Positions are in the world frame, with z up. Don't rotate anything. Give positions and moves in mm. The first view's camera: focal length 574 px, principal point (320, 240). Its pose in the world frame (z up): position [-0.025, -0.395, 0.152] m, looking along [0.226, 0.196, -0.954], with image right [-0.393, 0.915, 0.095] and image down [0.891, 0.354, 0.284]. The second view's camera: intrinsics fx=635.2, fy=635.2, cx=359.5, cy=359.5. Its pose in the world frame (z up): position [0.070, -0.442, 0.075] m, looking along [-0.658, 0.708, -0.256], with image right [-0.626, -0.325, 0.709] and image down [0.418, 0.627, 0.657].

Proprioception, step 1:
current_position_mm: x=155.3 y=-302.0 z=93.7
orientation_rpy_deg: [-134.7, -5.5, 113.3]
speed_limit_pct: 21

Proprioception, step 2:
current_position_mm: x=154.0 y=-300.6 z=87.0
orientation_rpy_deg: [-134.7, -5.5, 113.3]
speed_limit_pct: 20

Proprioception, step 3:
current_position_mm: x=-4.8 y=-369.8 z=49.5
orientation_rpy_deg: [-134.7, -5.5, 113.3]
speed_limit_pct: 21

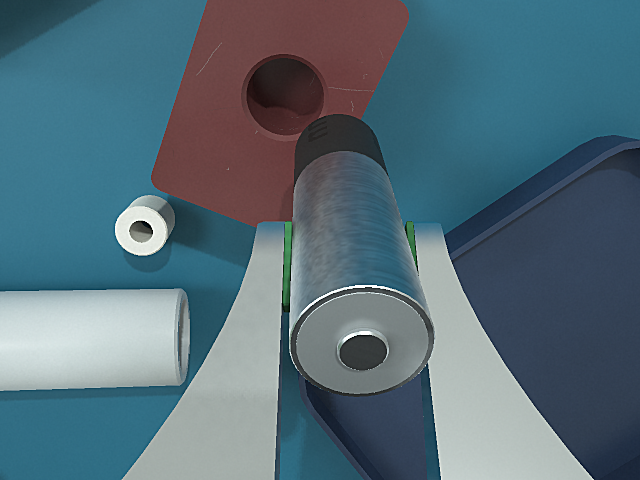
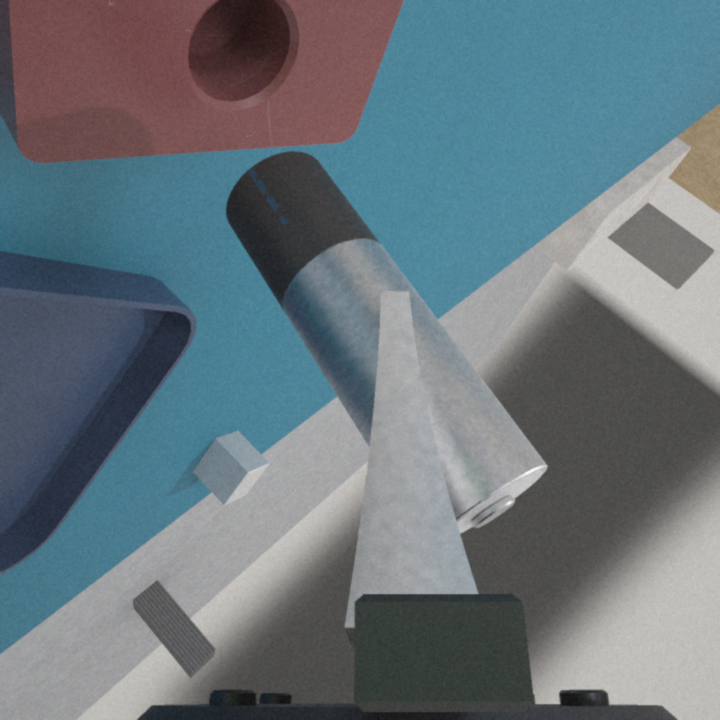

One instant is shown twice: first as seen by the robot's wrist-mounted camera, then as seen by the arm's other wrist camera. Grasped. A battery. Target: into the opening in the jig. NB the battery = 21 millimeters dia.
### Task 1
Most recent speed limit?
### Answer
21%
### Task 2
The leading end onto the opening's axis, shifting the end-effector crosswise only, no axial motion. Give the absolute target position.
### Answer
x=-6.2 y=-385.6 z=49.8
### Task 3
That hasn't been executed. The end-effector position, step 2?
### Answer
x=154.0 y=-300.6 z=87.0
